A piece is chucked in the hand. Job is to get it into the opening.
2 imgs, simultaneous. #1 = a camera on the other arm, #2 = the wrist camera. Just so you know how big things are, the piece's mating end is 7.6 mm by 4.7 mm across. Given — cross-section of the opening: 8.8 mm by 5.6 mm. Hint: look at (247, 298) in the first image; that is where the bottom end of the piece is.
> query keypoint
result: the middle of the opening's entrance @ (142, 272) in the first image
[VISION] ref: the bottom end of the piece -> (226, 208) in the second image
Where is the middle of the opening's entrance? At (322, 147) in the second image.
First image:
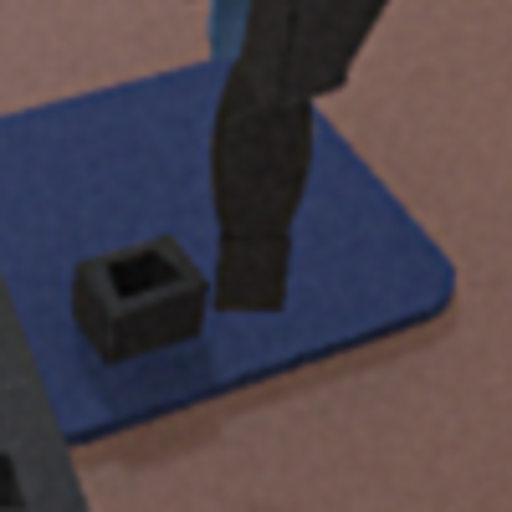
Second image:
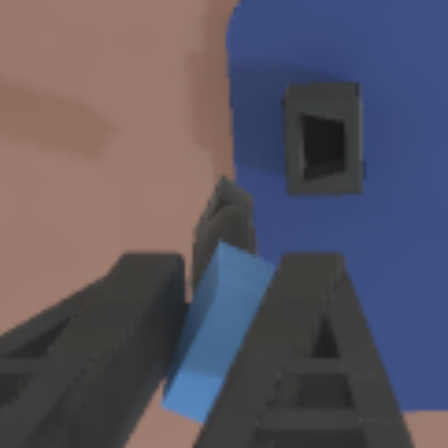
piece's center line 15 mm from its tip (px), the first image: (257, 187)
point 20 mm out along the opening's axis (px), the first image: (157, 136)
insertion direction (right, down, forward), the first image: [-0.11, 0.74, 0.67]
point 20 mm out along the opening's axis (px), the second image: (314, 195)
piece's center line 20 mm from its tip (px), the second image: (223, 263)
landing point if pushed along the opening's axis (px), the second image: (230, 197)
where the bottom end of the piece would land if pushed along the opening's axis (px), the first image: (242, 326)
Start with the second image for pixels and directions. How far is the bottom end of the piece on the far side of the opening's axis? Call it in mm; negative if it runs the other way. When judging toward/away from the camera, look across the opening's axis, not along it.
9.4
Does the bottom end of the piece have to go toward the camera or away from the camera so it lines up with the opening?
toward
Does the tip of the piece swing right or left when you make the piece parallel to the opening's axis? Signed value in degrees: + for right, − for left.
5.0
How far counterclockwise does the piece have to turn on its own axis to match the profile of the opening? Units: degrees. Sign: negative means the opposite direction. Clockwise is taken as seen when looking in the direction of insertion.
28.3
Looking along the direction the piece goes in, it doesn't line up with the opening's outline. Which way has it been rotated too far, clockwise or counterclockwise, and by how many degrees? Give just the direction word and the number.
clockwise 28.3
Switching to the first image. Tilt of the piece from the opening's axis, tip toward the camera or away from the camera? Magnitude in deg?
4.3 degrees toward
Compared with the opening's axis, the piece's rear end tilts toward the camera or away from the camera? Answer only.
away
